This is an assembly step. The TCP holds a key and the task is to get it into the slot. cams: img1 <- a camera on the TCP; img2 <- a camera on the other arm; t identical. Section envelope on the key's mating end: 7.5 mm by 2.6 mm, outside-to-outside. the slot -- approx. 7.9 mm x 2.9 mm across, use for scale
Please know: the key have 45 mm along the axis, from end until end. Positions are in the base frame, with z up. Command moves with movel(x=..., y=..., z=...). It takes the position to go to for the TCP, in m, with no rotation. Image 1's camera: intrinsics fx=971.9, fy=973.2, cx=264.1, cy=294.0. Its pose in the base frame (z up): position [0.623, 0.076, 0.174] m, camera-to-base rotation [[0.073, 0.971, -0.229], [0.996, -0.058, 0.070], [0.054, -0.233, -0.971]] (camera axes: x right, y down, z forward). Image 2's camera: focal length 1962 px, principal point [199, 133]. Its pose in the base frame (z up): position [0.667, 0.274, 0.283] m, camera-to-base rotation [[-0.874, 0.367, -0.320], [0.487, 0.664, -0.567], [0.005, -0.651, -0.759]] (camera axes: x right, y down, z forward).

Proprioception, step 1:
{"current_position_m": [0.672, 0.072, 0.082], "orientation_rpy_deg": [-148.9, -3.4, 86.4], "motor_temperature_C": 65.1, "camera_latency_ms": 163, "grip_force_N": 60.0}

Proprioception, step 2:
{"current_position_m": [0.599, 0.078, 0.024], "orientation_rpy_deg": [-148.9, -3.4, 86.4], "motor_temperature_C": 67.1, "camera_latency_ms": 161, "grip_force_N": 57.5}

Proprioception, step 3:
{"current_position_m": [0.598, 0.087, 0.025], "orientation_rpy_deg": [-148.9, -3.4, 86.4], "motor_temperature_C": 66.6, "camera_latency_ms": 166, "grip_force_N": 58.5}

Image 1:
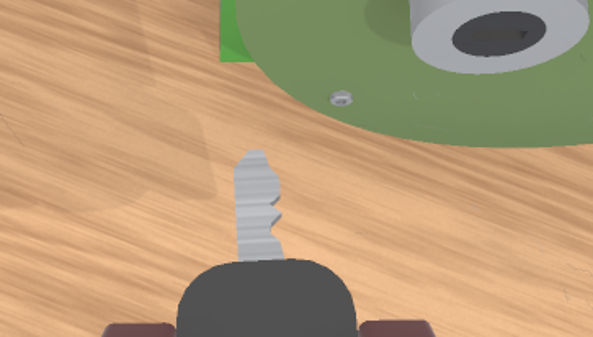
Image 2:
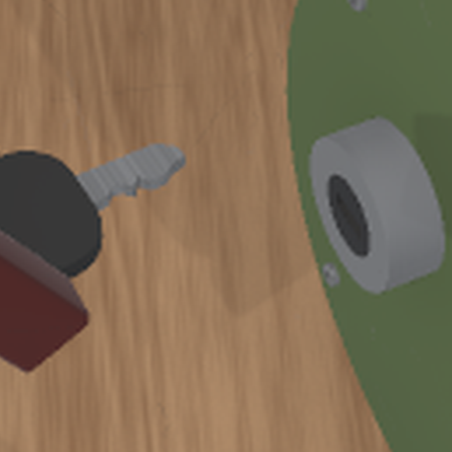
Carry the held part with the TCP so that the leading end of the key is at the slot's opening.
movel(x=0.588, y=0.123, z=0.042)
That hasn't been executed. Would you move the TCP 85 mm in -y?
movel(x=0.598, y=0.002, z=0.025)
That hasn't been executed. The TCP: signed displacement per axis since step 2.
[-0.001, 0.009, 0.001]
